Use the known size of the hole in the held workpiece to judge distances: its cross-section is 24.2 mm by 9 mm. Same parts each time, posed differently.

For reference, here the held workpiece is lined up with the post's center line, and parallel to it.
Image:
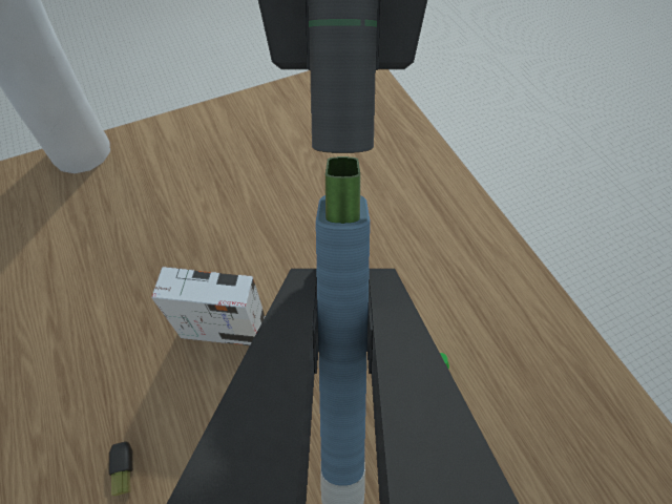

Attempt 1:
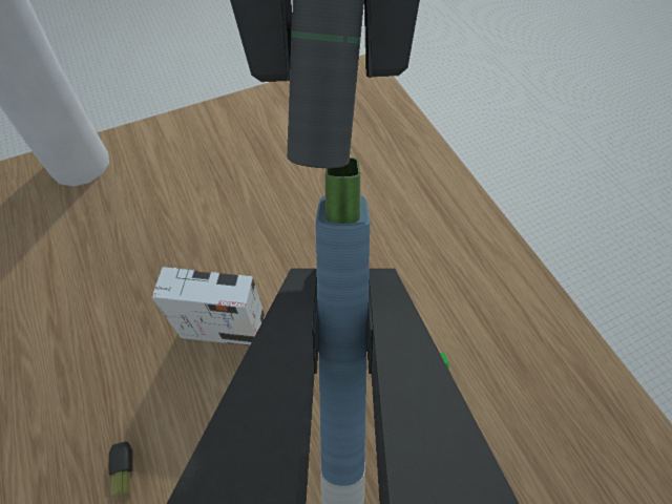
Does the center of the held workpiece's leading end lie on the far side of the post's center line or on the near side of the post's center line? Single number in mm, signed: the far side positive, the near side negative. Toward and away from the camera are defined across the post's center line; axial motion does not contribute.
-1.8
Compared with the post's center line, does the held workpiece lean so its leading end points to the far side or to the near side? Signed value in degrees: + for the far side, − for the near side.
3
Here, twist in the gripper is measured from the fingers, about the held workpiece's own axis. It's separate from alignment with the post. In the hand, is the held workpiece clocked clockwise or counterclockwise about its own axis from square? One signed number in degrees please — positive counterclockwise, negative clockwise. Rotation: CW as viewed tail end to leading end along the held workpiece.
0
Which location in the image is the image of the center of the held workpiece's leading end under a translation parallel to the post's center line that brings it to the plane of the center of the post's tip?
(320, 168)

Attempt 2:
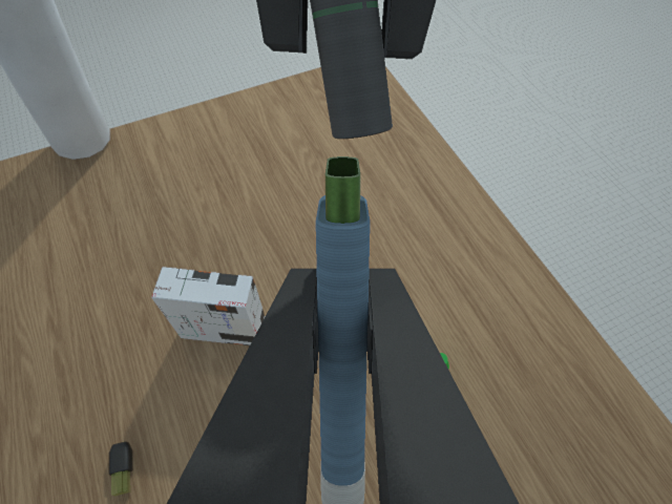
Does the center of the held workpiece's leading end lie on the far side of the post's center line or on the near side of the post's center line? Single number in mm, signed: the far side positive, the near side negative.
2.6
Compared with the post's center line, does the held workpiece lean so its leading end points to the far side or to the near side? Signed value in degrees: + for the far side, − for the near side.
0
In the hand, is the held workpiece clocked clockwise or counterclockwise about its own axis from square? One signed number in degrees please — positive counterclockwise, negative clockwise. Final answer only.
0
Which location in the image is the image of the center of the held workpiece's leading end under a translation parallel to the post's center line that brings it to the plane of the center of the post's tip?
(360, 163)
